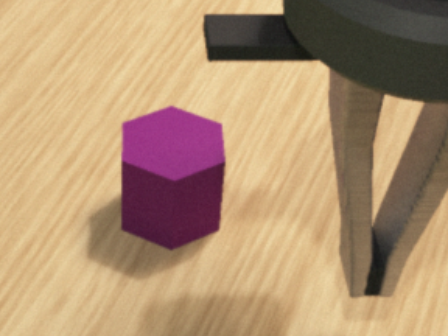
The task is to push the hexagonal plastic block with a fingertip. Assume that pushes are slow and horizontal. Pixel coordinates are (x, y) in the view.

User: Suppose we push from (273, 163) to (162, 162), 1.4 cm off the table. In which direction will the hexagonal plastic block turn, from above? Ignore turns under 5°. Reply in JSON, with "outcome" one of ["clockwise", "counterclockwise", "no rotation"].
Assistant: {"outcome": "counterclockwise"}
